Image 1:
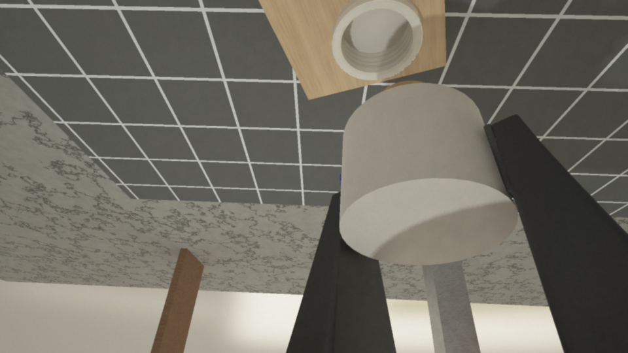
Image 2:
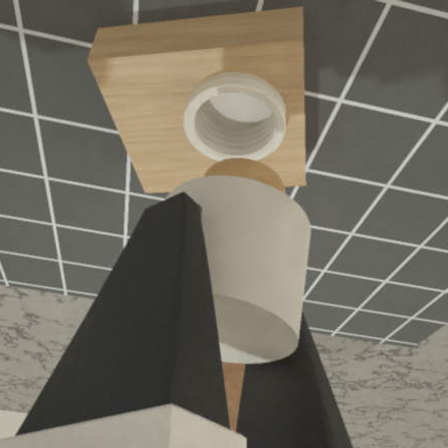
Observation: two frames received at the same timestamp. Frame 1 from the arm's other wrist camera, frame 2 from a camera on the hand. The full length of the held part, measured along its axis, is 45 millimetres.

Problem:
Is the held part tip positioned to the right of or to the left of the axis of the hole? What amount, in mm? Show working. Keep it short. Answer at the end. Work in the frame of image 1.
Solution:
Tip at [405, 109], hole at [376, 45]
Gap along the axis ≈ 30.2 mm
Pushed straight in, it lands at [396, 52]
Its miss has a component of 18.5 px to the right
Scale that way ≈ 2.77 px/mm
Offset = 18.5 / 2.77 = 6.7 mm
Answer: Right, 6.7 mm
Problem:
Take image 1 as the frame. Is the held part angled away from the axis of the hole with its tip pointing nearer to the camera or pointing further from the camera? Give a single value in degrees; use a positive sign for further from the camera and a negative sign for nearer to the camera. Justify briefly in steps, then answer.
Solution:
Tip at [405, 109]
30 mm back along its center line: [415, 181]
If it were straight, that would be at [417, 188]
The difference has a component of 6.1 px nearer to the camera
At about 1.9 px/mm, that's 6.1 / 1.9 = 3.2 mm
Its back end leans asin(3.2 / 30) = 6° that way, so its tip points further from the camera
Answer: 6
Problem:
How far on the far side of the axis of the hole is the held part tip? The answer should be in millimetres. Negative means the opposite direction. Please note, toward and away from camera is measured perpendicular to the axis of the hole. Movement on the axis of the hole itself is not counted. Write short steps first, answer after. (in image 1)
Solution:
Image 1: tip at [405, 109], hole at [376, 45]
Image 2: tip at [243, 185], hole at [234, 128]
Let g be the gap along the axis, d the offset away from image 1's camera, and s the offset to the right in image 1
s ≈ 6.7 mm
In image 1 it looks 21.2 mm out along the axis: 0.57 g + 0.82 d - 0.04 s = 21.2
In image 2 it looks 15.1 mm out along the axis: 0.68 g - 0.1 d - 0.73 s = 15.1
Solving: g = 30.2 mm, d = 5.2 mm
Answer: 5.2
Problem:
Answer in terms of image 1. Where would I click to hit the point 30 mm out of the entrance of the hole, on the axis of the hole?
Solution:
[382, 101]
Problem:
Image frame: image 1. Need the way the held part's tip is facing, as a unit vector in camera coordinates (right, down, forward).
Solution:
[0.09, -0.77, 0.63]
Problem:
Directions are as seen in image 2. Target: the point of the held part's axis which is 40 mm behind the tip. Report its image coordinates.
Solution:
[217, 313]
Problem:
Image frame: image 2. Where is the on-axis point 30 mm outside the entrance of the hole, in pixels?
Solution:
[228, 200]
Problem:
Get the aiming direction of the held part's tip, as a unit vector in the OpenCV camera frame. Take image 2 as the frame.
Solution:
[0.18, -0.86, 0.49]
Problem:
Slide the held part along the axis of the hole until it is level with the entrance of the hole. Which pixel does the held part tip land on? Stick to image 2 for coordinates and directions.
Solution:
[248, 111]
